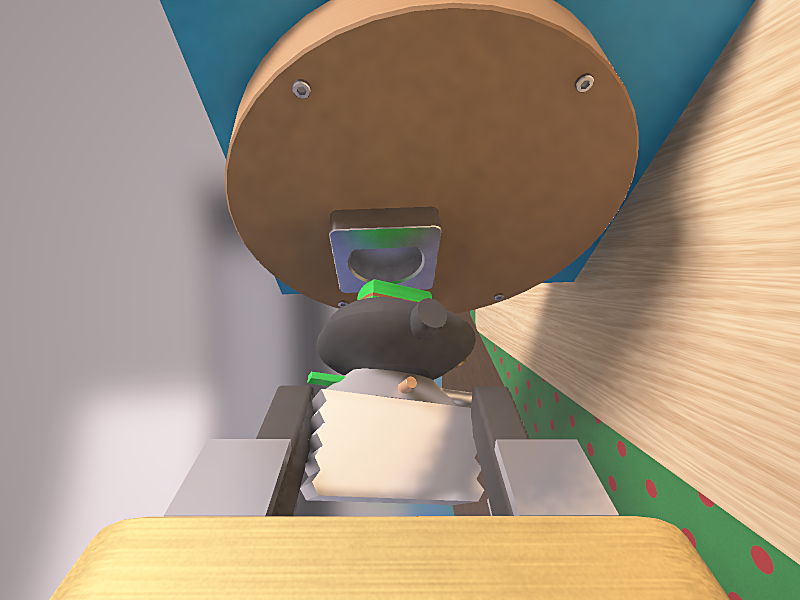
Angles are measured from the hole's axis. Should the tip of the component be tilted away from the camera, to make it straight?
Yes
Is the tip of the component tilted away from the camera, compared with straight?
No
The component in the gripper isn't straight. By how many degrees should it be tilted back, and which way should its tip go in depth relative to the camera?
2°, tip away from the camera
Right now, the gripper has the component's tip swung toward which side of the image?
Right
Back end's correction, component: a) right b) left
a
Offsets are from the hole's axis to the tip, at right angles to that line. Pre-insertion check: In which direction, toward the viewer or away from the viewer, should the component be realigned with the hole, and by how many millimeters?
Toward the viewer, 1 mm
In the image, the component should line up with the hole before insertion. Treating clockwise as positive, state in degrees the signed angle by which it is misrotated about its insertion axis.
+22°
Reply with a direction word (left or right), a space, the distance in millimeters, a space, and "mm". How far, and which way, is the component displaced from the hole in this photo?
right 3 mm
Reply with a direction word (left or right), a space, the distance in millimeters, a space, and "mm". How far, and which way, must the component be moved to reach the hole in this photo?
left 3 mm
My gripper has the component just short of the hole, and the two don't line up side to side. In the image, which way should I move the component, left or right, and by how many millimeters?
Left, 3 mm
